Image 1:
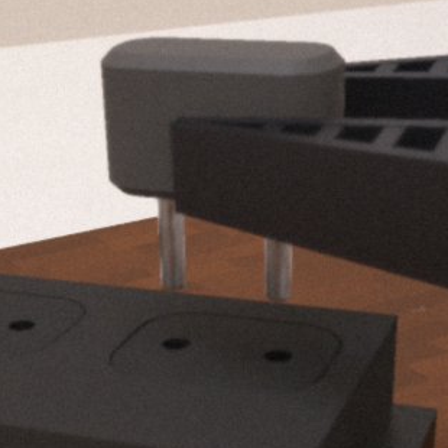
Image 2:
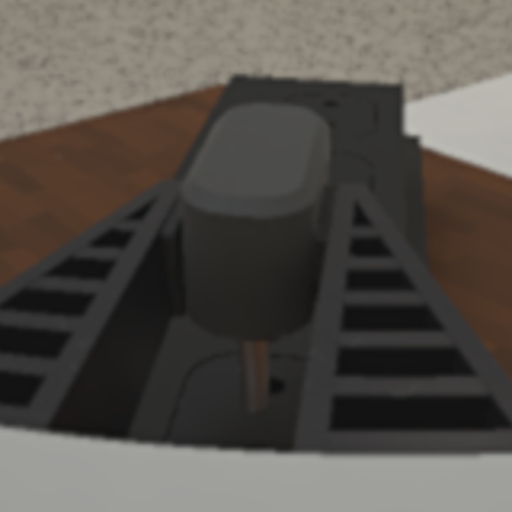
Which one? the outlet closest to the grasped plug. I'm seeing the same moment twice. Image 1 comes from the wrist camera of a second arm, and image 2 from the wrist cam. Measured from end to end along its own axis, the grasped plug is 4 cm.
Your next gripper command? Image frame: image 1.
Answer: It's lined up and straight, so push it straight in.

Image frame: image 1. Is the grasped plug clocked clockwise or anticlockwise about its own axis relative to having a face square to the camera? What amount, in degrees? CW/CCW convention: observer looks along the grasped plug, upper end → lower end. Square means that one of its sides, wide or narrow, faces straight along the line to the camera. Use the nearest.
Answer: clockwise, 20°

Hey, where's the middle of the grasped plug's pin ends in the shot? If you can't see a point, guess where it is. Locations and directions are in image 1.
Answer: (225, 292)

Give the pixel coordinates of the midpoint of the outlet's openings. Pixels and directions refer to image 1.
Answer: (226, 349)

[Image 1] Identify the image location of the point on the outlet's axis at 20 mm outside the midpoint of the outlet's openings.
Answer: (224, 239)

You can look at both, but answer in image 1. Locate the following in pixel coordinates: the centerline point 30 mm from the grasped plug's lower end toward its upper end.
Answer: (221, 111)

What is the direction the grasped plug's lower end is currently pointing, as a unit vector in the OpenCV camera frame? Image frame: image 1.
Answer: [0.03, 0.85, 0.52]

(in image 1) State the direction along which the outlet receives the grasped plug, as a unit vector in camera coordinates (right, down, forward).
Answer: [0.03, 0.85, 0.52]

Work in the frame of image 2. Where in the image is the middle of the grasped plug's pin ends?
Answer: (262, 369)

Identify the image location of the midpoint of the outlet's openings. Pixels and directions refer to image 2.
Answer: (264, 419)

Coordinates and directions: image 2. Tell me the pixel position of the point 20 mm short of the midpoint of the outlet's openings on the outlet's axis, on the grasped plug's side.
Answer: (262, 322)

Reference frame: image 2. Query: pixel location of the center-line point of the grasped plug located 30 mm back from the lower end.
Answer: (261, 204)

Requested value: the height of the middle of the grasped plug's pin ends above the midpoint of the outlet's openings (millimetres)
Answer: 10.7 mm

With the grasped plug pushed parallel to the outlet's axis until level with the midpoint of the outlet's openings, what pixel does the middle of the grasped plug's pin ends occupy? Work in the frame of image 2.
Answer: (263, 419)

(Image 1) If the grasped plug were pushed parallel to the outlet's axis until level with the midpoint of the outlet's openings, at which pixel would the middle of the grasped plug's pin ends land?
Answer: (226, 350)
